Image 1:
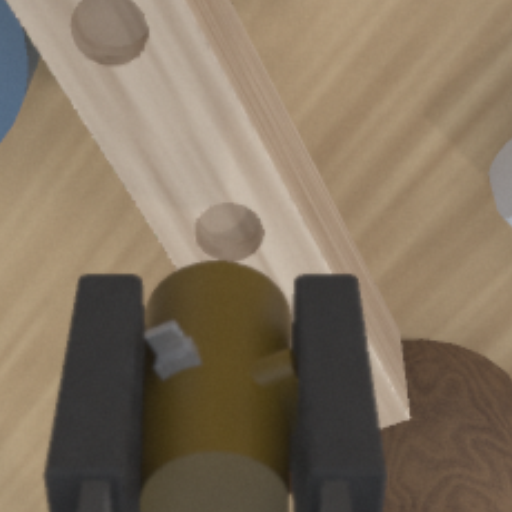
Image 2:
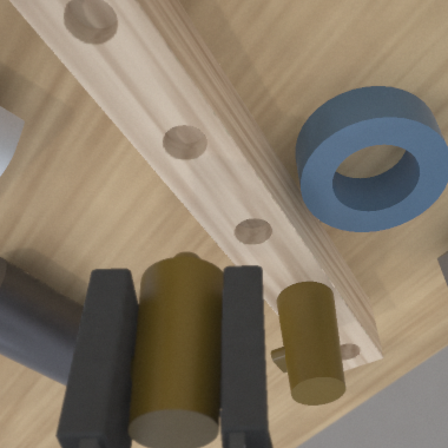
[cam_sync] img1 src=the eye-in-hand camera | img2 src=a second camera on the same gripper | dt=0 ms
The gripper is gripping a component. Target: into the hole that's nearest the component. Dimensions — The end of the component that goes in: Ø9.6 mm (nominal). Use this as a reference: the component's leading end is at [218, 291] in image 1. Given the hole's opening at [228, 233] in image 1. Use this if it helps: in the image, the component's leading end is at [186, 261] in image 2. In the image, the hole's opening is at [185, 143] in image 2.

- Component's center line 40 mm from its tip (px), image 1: [215, 505]
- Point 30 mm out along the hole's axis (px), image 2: [182, 230]
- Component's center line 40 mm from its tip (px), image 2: [174, 430]
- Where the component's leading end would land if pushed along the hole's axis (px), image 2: [189, 173]
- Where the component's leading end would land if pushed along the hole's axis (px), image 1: [227, 178]
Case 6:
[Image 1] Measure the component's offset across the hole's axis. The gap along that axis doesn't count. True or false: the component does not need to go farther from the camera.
False
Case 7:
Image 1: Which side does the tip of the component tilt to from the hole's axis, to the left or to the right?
Left
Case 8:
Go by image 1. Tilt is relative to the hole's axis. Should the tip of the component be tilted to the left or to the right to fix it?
The tip should be tilted to the right.
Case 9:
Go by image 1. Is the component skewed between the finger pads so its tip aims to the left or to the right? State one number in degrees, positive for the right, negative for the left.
0.0
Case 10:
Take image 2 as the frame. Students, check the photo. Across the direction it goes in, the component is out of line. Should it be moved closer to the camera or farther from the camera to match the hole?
Closer
